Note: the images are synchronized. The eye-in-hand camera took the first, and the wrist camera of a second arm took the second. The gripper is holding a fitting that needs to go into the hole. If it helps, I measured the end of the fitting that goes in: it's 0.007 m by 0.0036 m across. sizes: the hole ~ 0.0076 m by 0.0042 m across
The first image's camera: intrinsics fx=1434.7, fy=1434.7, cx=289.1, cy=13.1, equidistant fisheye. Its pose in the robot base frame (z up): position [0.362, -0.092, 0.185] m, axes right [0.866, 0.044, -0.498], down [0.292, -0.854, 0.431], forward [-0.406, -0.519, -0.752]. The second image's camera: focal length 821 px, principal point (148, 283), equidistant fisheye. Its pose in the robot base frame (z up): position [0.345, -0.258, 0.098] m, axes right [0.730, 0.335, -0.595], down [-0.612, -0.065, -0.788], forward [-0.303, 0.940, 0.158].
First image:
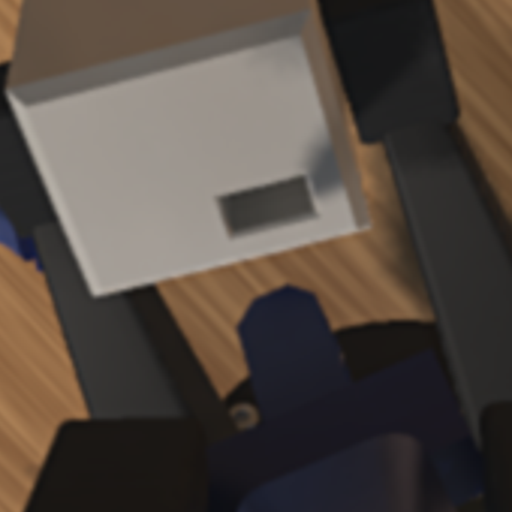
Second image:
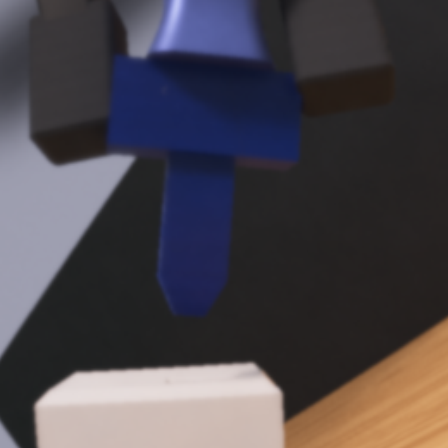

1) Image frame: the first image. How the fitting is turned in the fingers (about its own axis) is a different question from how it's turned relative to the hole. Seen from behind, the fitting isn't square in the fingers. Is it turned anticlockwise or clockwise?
anticlockwise

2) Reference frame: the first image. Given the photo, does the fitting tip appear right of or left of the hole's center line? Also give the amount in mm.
0.4 mm left

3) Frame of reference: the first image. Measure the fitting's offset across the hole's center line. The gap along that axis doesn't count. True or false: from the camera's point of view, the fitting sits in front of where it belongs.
False

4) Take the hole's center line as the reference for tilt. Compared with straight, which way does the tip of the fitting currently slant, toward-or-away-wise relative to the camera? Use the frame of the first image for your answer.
Away from the camera

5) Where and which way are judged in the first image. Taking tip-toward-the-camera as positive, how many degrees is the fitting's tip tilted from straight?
-2 degrees

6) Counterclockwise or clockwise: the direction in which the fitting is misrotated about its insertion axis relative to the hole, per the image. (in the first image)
counterclockwise

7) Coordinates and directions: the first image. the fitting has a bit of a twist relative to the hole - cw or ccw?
ccw

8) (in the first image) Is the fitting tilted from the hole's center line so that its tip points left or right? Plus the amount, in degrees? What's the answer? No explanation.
8° left
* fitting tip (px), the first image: (273, 297)
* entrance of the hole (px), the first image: (268, 206)
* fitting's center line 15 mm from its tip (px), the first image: (312, 413)
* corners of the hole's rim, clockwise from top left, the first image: (219, 198), (305, 176), (316, 214), (232, 235)
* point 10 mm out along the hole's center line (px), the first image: (276, 278)
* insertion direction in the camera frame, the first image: [-0.08, -0.47, 0.88]
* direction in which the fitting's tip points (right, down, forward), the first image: [-0.21, -0.42, 0.88]
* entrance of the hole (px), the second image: (202, 378)
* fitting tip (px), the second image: (188, 315)
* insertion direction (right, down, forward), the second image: [0.06, 1.00, -0.02]
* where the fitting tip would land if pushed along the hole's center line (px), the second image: (192, 383)
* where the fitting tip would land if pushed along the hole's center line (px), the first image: (267, 245)

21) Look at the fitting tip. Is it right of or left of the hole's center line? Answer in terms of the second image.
left

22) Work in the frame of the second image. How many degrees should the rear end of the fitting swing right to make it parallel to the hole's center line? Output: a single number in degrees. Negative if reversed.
-8

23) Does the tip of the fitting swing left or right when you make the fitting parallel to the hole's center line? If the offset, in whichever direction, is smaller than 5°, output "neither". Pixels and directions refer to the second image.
right
